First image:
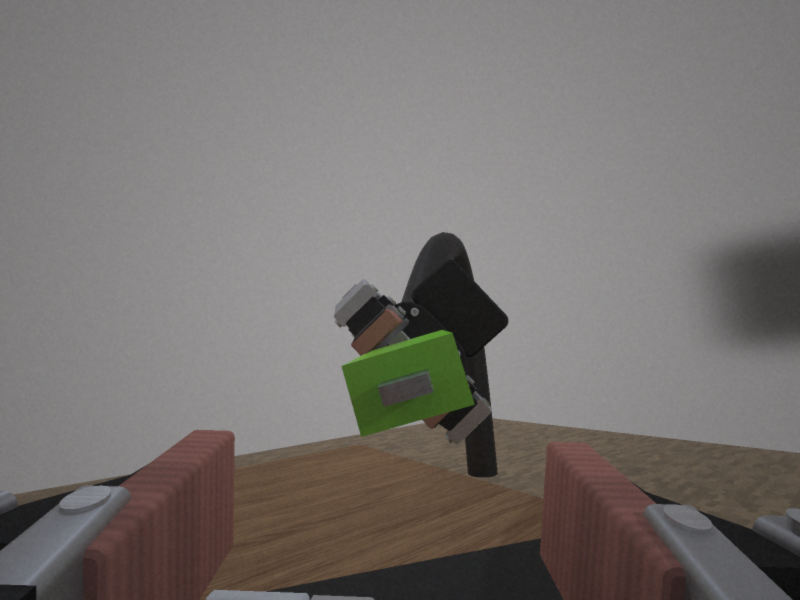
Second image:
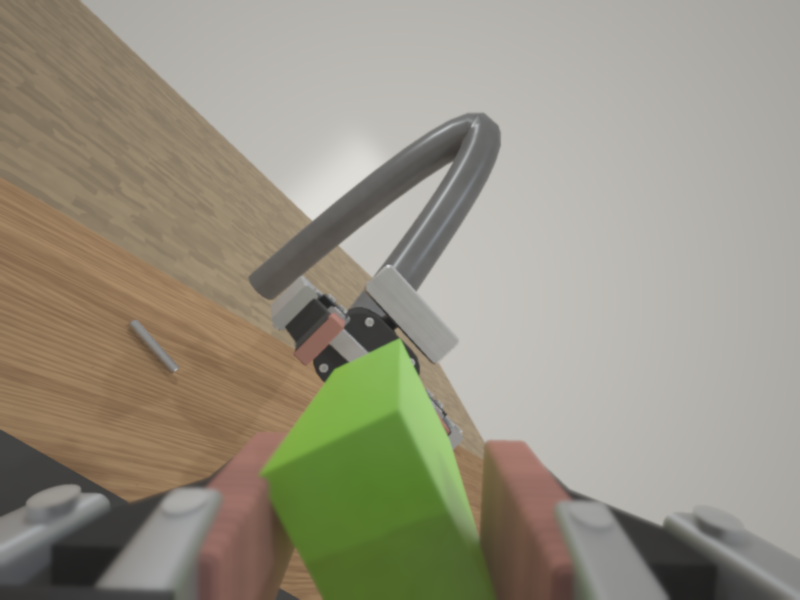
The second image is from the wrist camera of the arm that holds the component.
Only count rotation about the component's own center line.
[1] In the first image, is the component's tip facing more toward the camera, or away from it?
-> Toward
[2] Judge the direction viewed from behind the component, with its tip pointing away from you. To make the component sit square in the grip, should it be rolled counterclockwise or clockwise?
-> Clockwise
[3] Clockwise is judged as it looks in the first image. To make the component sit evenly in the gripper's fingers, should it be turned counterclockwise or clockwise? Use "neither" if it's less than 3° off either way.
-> Counterclockwise
